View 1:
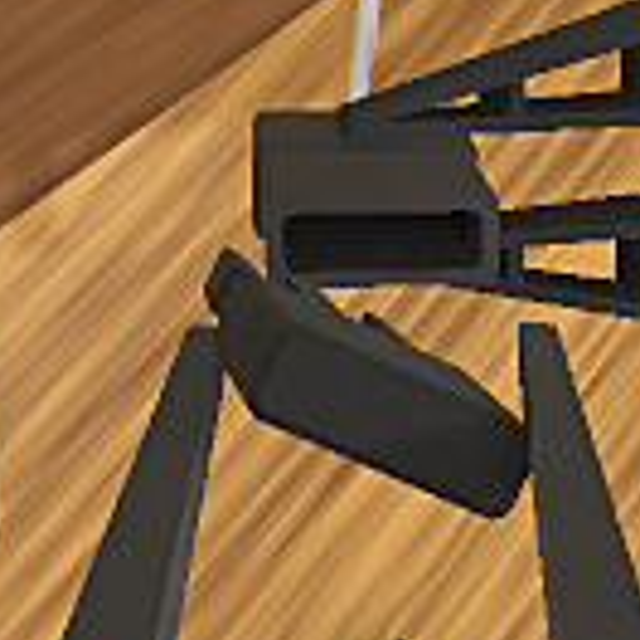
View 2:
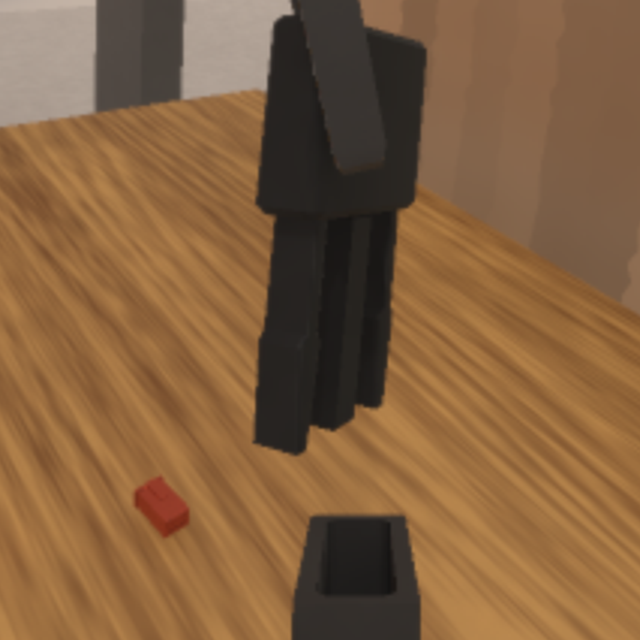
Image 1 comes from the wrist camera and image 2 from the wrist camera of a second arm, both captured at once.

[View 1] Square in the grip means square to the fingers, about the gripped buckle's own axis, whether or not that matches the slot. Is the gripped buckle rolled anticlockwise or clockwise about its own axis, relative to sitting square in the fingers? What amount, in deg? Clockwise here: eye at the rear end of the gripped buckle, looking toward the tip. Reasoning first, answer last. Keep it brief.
Across its tip, its midline runs from [281, 328] to [304, 281]
Square in the fingers, that would run from [292, 330] to [292, 279]
So it's rolled about 27° clockwise
=> 27 degrees clockwise
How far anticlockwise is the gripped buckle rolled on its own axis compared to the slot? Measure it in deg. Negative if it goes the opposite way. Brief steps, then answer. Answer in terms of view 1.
Across its tip, its midline runs from [281, 328] to [304, 281]
Matched to the slot, that would run from [292, 330] to [292, 279]
So it's rolled about 27° clockwise
=> -27
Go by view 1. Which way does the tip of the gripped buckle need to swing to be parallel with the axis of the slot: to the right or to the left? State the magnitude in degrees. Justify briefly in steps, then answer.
Tip at [292, 305]
30 mm back along its center line: [351, 372]
If it were straight, that would be at [301, 396]
The difference has a component of 54.0 px to the right
At about 9.95 px/mm, that's 54.0 / 9.95 = 5.4 mm
Its rear end leans asin(5.4 / 30) = 10° that way, so its tip points to the left
=> 10 degrees right
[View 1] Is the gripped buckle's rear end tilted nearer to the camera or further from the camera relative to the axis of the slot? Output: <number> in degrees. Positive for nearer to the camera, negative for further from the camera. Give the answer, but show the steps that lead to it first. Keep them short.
Tip at [292, 305]
30 mm back along its center line: [351, 372]
If it were straight, that would be at [301, 396]
The difference has a component of 10.3 px nearer to the camera
At about 9.66 px/mm, that's 10.3 / 9.66 = 1.1 mm
Its rear end leans asin(1.1 / 30) = 2° that way, so its tip points further from the camera
=> 2
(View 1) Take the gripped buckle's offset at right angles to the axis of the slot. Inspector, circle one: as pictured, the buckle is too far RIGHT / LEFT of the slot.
Left
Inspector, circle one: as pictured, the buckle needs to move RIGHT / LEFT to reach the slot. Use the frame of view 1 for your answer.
Right
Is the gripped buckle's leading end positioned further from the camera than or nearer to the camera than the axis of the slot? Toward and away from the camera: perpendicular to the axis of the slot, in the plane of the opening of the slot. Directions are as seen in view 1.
Further
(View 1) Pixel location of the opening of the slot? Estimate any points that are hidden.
[383, 241]
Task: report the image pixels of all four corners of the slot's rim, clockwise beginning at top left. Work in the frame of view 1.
[282, 214], [483, 210], [482, 269], [282, 273]
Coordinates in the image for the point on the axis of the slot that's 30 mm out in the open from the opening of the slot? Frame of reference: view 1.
[407, 316]
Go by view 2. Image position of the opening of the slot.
[357, 552]
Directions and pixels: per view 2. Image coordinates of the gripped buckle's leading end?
[322, 422]
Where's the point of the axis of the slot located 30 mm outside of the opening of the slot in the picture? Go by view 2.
[362, 259]
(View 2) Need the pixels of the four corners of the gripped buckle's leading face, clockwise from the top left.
[251, 443], [343, 395], [383, 404], [296, 456]
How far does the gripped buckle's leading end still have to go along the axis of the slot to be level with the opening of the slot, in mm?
10.9 mm
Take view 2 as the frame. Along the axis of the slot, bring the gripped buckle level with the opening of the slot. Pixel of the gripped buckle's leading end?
[320, 522]
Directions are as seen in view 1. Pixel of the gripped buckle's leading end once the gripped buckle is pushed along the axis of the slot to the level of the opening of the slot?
[290, 278]
